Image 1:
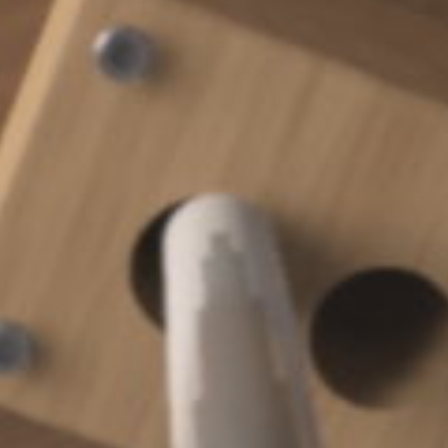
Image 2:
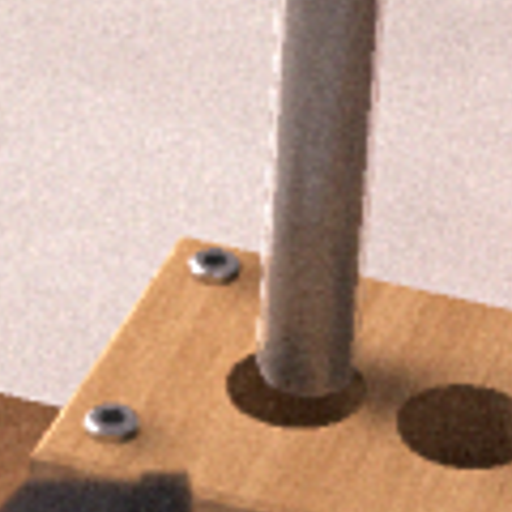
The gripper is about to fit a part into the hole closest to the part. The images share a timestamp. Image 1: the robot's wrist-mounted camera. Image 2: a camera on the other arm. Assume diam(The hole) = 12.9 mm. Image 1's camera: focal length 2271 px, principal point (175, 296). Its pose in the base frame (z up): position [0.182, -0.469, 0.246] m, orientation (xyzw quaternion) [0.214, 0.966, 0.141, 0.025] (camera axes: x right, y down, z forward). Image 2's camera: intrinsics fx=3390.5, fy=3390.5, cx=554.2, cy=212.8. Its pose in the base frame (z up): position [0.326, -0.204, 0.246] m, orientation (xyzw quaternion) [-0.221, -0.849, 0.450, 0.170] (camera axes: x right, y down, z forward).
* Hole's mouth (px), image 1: (206, 271)
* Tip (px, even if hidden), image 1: (220, 244)
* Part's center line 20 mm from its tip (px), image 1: (229, 312)
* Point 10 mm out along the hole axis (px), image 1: (209, 305)
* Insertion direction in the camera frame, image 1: [-0.01, -0.28, 0.96]
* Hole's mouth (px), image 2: (296, 386)
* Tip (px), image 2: (307, 370)
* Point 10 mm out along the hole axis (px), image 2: (301, 296)
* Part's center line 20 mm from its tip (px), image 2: (319, 185)
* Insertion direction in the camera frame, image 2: [-0.09, 0.84, 0.54]
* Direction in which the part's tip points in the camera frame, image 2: [-0.09, 0.84, 0.53]
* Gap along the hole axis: 0.2 mm
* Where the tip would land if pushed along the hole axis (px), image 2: (307, 372)
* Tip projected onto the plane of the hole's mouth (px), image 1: (220, 244)
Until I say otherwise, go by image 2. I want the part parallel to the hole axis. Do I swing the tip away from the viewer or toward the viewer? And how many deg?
0 degrees
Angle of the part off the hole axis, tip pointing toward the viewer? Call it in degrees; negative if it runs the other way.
0
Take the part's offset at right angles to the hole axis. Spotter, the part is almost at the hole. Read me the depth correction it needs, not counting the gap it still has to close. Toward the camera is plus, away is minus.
+2.4 mm
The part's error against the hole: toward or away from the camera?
Away
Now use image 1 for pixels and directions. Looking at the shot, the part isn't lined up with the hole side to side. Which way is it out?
Right
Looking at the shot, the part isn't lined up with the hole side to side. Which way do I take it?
Left
